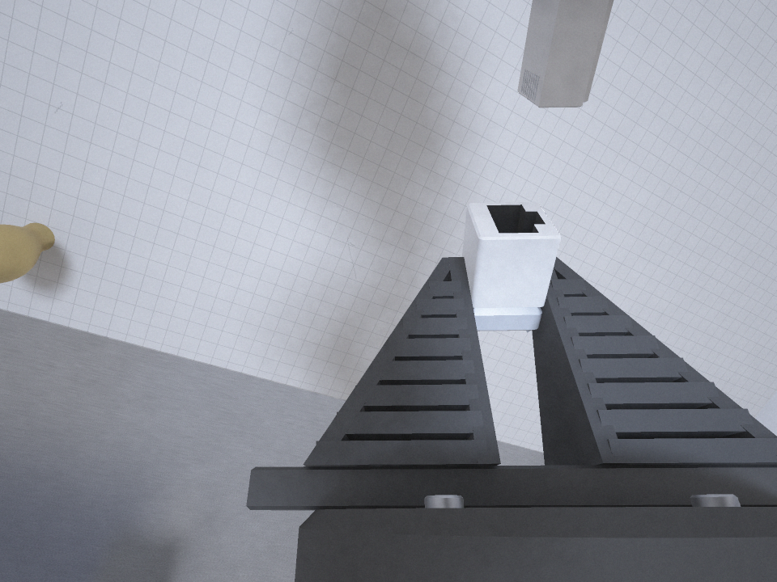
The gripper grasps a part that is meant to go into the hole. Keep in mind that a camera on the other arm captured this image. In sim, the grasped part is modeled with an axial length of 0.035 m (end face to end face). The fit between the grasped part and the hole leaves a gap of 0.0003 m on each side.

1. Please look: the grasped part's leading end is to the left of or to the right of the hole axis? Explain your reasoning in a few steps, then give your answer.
Leading end at [547, 99], hole at [511, 218]
Gap along the axis ≈ 21.4 mm
Pushed straight in, it lands at [524, 219]
Its miss has a component of 13.6 px to the right
Scale that way ≈ 5.38 px/mm
Offset = 13.6 / 5.38 = 2.5 mm
Final answer: Right

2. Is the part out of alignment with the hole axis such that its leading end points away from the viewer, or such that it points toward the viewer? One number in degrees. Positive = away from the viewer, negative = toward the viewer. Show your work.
If it were straight, the part would be seen about 79° from end-on
It's seen about 79° from end-on
Its back end leans 79 - 79 = 0°
Final answer: 0

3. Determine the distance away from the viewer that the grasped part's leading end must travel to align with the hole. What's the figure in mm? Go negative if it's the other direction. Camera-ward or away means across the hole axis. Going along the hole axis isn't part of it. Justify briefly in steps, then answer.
Leading end at [547, 99], hole at [511, 218]
Gap along the axis ≈ 21.4 mm
Pushed straight in, it lands at [524, 219]
Its miss has a component of 0.3 px toward the viewer
Scale that way ≈ 2.25 px/mm
Offset = 0.3 / 2.25 = 0.1 mm
Final answer: 0.1

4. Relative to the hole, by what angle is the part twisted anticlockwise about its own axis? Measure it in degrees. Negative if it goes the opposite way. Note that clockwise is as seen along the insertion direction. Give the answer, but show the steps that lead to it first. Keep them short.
Across its leading end, its midline runs from [520, 100] to [574, 99]
Matched to the hole, that would run from [520, 99] to [574, 99]
So it's rolled about 2° anticlockwise
Final answer: 2

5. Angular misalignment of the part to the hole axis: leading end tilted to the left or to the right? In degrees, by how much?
Left, 1 degree

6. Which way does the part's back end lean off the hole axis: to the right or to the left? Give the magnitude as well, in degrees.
Right, 1 degree
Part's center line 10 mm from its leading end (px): [562, 26]
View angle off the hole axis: 65 degrees
